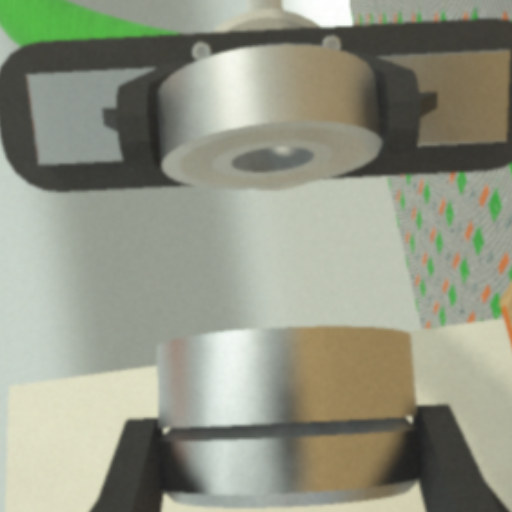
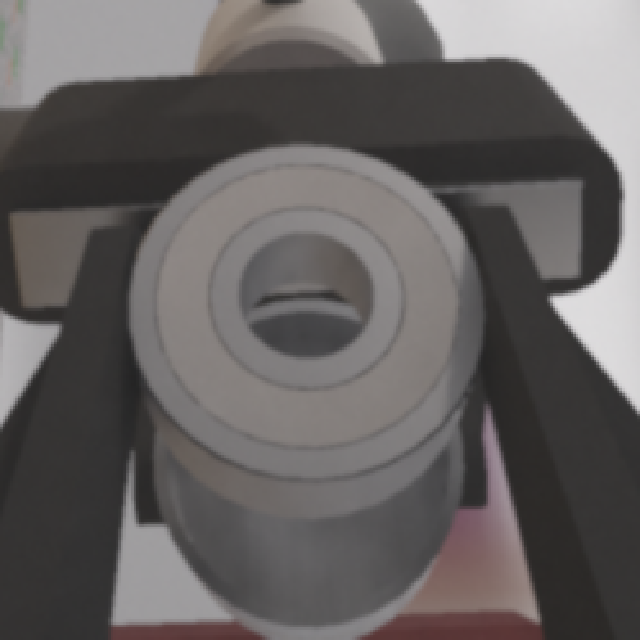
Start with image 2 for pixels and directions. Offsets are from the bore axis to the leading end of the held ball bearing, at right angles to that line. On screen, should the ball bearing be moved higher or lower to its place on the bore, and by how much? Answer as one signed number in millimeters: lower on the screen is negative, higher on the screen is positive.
-4.0 mm
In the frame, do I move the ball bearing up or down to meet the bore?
down
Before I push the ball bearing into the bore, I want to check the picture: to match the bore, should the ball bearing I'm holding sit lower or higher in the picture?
lower
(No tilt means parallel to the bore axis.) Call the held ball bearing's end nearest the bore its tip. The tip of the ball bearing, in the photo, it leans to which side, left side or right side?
left
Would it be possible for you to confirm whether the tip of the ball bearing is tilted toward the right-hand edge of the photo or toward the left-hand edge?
It is tilted toward the left-hand edge.
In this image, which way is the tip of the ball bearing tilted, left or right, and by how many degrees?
Left, 3 degrees
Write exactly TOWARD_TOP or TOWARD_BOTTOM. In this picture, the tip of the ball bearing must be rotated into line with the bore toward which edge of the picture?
TOWARD_TOP
